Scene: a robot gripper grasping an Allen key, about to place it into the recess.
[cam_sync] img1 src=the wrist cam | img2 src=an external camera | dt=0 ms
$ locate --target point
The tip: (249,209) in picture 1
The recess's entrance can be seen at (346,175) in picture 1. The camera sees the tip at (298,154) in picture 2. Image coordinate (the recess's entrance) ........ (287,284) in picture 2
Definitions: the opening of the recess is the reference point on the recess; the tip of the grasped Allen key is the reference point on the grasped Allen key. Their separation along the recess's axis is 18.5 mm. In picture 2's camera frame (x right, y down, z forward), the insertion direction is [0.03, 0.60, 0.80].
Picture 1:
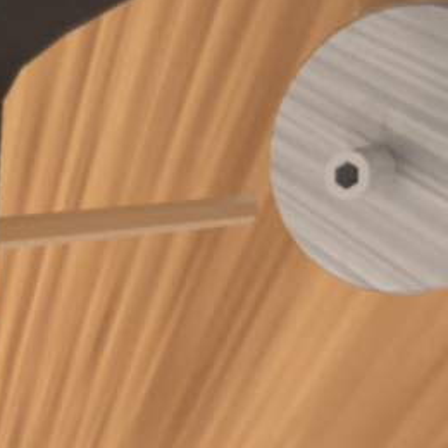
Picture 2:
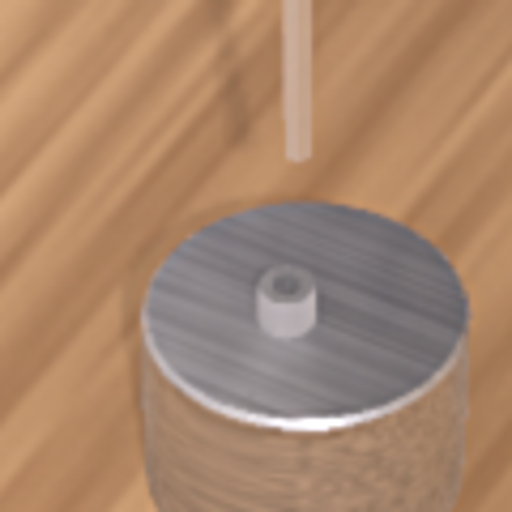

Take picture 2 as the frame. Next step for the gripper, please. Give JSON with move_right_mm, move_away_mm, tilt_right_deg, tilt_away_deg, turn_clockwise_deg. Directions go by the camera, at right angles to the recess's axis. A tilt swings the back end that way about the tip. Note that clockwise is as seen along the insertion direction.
{"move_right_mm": -1.1, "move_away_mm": 0.9, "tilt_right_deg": 1, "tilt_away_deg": -6, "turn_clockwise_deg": 4}
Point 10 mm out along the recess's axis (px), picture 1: (291,188)
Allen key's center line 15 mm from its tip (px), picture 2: (296,28)
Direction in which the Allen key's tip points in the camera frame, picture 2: [0.04, 0.68, 0.73]
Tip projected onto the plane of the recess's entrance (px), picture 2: (297,290)
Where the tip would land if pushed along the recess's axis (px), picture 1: (354,183)
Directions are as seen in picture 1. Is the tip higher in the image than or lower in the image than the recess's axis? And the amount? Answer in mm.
Lower, 1.1 mm
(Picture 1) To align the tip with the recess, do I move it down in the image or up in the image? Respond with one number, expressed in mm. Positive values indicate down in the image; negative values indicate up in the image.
-1.1
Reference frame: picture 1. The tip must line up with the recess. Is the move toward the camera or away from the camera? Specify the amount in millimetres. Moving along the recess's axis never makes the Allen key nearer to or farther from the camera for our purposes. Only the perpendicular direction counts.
Away, 0.9 mm
